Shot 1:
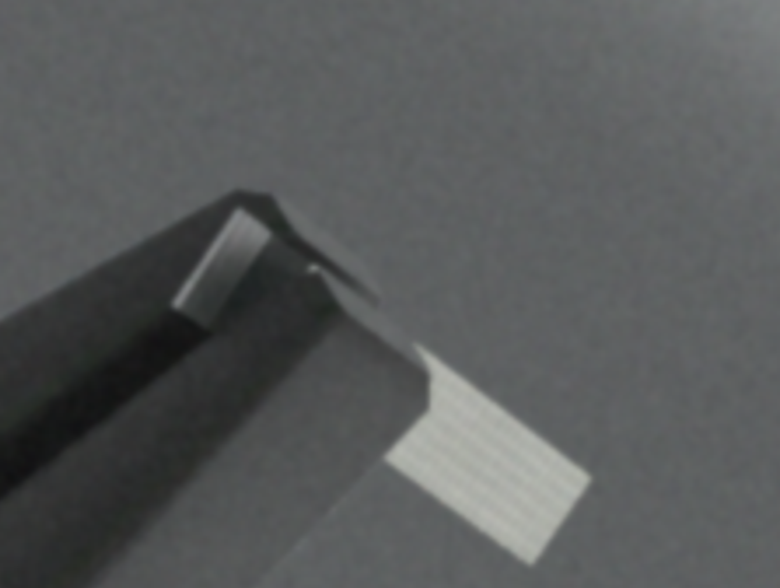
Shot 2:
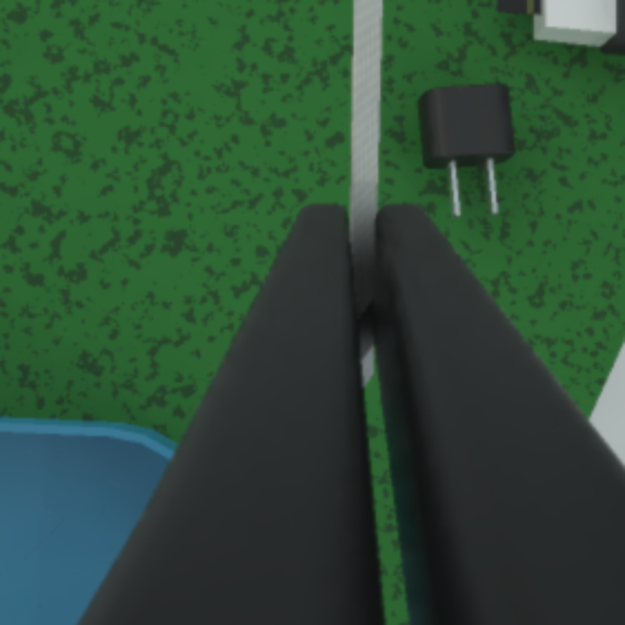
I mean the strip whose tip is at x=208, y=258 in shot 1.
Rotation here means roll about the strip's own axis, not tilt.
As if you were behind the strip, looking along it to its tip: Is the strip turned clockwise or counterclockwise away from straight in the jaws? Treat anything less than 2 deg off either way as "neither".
clockwise
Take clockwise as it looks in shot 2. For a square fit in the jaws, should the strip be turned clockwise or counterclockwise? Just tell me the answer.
counterclockwise
